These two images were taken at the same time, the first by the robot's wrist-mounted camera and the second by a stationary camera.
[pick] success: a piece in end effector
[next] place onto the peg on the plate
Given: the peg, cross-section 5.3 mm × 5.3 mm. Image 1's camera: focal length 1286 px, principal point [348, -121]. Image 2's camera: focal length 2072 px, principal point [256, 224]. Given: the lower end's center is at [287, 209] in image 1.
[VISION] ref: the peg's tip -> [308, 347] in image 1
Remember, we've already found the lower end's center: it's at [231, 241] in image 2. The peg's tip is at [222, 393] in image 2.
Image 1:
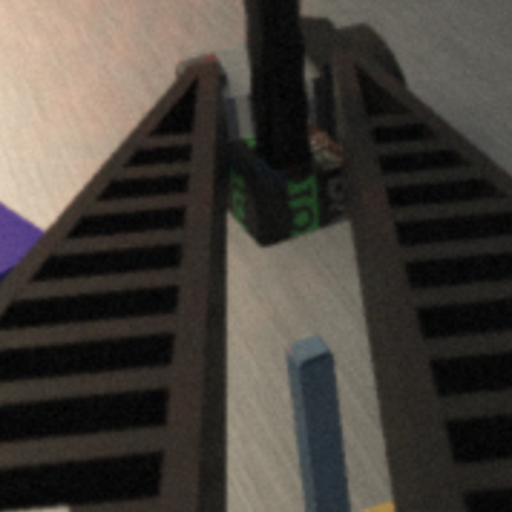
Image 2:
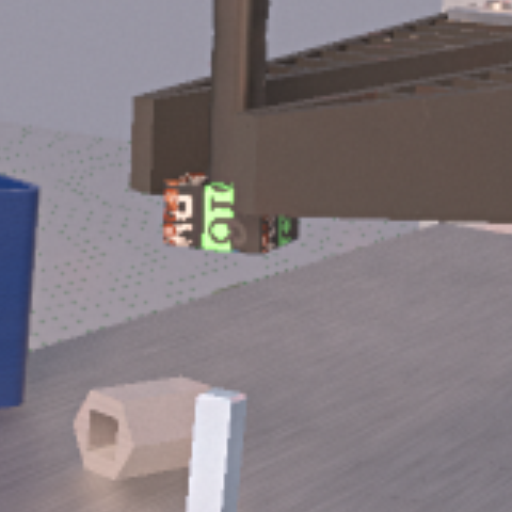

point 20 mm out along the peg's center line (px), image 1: [294, 225]
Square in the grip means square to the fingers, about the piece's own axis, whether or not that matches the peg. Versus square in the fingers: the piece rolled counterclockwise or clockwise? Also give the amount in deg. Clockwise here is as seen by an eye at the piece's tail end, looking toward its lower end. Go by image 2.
counterclockwise, 23.4°
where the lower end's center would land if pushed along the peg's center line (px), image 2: [217, 395]
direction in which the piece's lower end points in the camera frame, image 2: [-0.04, 0.98, 0.17]
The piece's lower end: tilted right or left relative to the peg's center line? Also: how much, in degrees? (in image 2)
right, 2.8°
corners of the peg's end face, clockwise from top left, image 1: [289, 344], [316, 334], [328, 351], [301, 361]
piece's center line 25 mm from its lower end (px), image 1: [274, 39]
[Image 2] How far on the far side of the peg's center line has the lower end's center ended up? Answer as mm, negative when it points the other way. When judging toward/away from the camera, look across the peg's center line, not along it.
-2
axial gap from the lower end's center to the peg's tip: 22 mm
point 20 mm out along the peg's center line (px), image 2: [235, 251]
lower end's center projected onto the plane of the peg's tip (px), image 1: [303, 341]
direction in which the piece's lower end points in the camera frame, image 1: [0.06, 0.96, 0.28]
